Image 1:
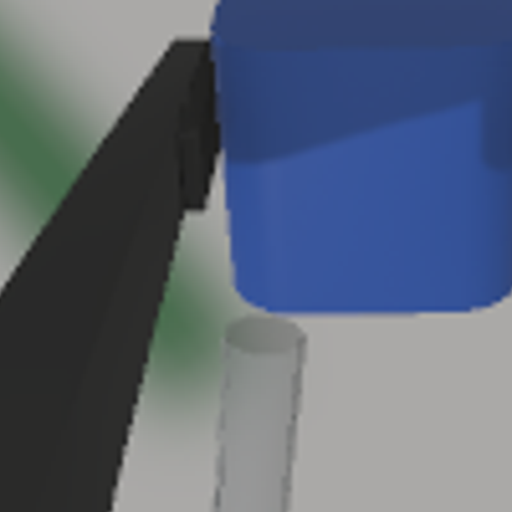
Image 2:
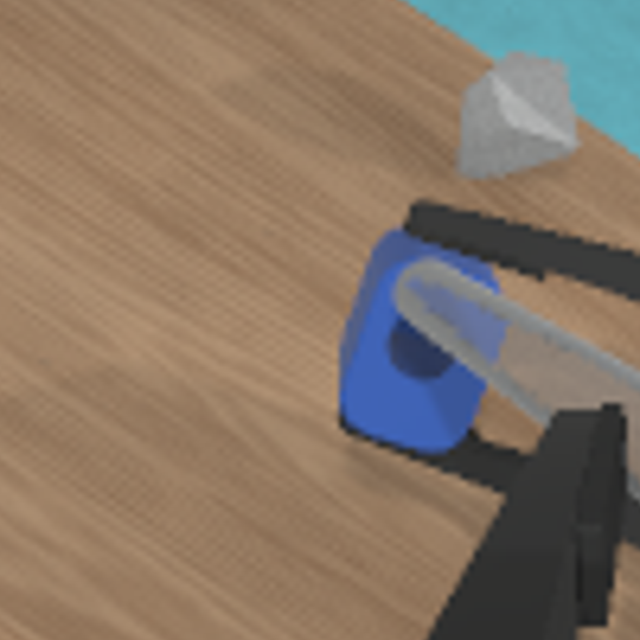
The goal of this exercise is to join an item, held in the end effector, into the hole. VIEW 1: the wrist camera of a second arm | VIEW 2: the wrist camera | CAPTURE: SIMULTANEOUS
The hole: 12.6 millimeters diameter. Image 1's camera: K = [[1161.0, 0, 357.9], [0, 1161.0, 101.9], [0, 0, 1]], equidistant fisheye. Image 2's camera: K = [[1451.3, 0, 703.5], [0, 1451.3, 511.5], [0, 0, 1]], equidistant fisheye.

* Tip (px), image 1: [265, 335]

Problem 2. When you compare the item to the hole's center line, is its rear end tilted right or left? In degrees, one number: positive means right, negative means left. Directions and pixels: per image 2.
+10

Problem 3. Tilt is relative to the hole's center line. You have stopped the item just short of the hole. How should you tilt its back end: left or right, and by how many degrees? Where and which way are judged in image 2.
Left, 10°
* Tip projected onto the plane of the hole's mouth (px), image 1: [256, 231]
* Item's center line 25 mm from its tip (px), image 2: [465, 318]
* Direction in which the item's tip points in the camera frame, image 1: [0.11, -0.94, -0.32]
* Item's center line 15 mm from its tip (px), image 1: [257, 428]
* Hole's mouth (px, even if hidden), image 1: [356, 252]
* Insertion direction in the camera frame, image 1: [-0.02, -0.90, -0.44]

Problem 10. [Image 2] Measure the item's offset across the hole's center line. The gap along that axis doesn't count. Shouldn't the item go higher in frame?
No

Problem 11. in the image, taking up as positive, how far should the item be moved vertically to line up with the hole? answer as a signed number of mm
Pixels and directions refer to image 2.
-13.1 mm
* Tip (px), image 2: [426, 292]
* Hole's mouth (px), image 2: [423, 345]
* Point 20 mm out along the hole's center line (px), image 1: [360, 381]
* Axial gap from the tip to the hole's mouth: 16.0 mm
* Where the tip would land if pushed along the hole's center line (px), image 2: [421, 270]

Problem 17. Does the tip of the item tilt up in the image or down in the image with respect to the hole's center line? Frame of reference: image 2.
Down

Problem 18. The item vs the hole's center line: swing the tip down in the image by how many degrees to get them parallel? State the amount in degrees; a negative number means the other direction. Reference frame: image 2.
-4
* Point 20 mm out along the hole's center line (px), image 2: [430, 379]

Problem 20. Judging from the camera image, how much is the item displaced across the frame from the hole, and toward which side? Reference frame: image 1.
11.8 mm toward the left

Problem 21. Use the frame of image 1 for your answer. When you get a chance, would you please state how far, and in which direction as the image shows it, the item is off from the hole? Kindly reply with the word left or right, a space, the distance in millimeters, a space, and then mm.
left 11.8 mm
